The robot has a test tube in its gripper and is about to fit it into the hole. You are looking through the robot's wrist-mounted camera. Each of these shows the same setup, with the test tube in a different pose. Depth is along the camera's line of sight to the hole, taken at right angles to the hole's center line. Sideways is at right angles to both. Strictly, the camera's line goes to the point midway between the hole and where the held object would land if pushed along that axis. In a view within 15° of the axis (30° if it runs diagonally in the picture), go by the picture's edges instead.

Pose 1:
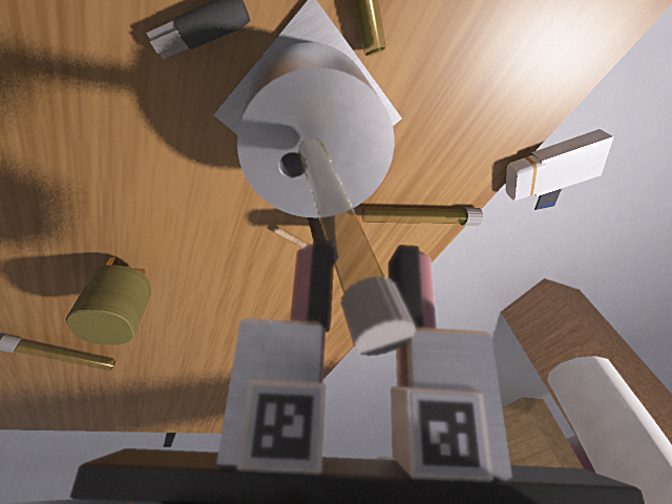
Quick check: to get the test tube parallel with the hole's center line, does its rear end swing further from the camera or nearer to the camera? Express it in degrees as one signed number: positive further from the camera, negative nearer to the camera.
-1
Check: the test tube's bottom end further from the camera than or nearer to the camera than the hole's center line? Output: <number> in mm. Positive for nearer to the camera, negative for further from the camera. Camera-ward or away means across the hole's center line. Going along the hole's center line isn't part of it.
12.5
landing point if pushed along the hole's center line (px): (309, 140)

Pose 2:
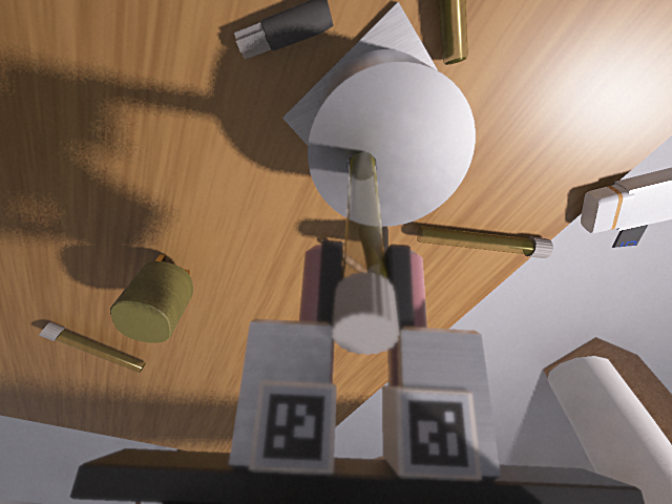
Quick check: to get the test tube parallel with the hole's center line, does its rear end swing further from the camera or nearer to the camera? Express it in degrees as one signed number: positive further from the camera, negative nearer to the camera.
0
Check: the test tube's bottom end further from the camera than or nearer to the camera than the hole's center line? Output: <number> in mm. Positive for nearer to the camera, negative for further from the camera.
1.5
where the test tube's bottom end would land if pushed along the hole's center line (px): (362, 163)

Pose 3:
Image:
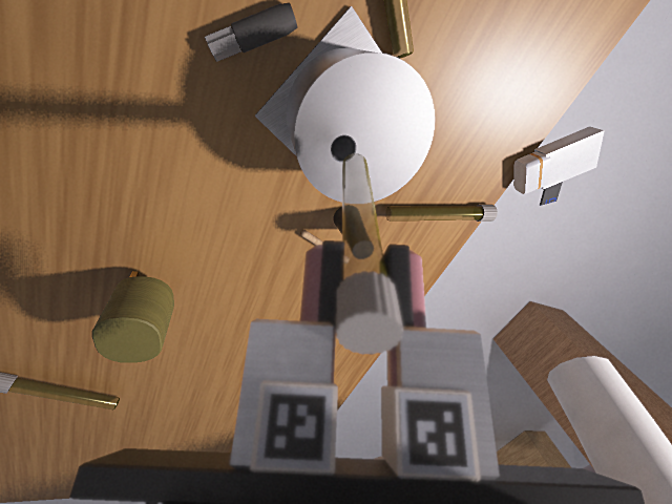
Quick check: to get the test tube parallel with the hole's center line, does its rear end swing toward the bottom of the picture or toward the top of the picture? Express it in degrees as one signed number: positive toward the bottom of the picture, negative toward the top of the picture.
-2
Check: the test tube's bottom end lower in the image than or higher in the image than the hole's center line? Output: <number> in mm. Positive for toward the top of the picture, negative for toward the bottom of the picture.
-0.5
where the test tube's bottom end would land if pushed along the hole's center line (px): (343, 150)

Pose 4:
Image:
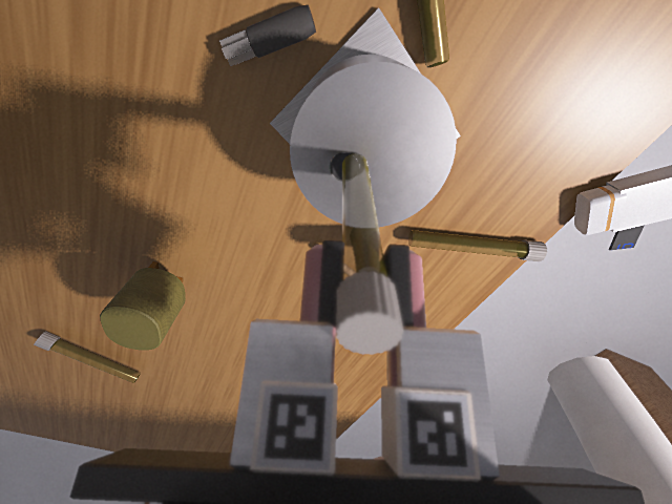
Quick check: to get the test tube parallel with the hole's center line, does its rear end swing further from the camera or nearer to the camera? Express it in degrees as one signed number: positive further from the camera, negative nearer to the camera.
-2
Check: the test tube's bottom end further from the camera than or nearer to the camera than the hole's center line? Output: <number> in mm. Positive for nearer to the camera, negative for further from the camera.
0.8
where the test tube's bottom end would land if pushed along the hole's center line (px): (354, 164)

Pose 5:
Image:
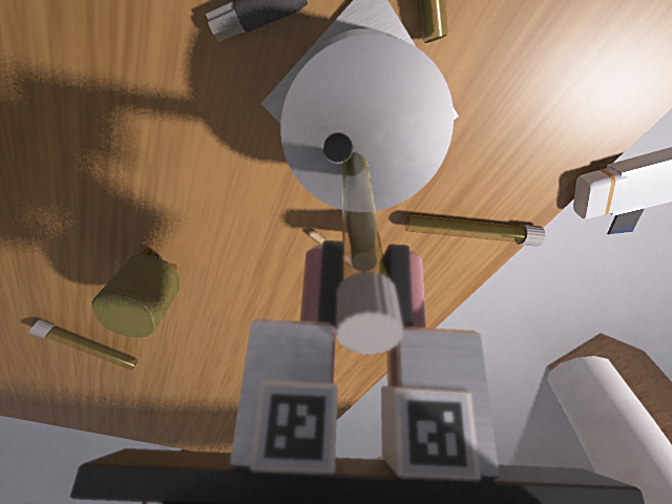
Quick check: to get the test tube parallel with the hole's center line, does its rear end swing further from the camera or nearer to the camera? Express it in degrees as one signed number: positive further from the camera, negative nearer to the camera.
0
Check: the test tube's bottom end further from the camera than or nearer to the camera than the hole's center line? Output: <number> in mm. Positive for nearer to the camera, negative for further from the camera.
-8.2
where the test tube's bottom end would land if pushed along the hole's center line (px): (354, 164)

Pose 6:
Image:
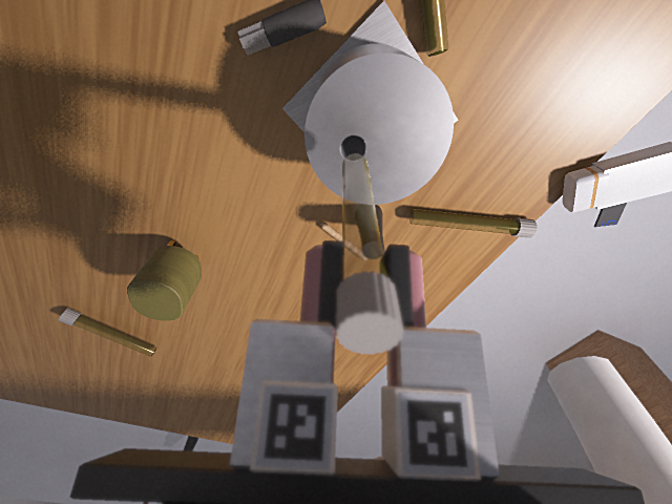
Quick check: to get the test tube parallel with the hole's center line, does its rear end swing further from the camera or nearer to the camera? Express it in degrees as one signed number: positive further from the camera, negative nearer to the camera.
0
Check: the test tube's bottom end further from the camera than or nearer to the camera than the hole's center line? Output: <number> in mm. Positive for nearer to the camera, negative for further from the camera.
0.0
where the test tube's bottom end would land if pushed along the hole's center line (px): (353, 148)

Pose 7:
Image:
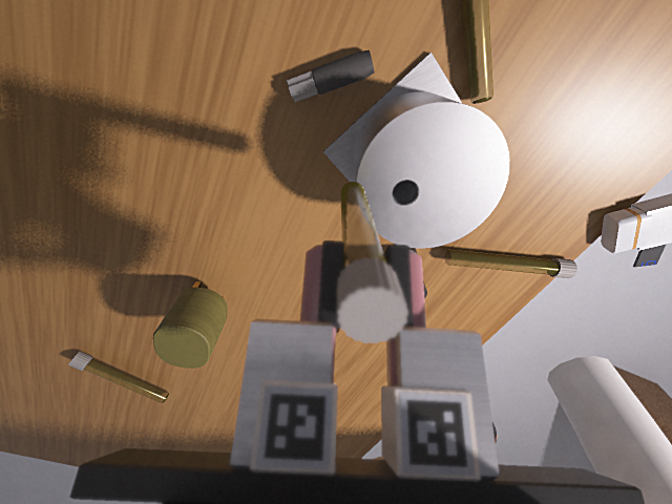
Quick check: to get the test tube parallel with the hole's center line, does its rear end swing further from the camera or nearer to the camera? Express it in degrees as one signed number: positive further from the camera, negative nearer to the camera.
5
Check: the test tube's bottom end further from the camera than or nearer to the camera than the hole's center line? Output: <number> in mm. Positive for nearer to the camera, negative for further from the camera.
12.3
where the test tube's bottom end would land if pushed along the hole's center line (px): (351, 187)

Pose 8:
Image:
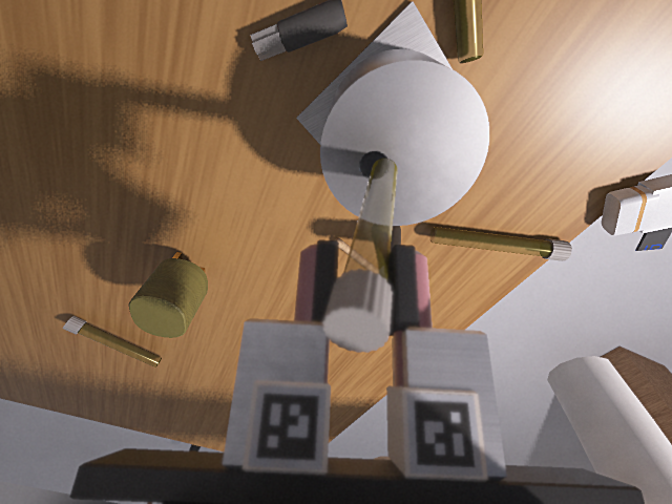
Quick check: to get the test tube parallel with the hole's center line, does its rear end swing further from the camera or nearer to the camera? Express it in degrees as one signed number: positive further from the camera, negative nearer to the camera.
3
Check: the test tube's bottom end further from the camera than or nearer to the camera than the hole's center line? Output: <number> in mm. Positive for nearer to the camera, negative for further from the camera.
-2.2
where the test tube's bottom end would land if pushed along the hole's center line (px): (384, 168)
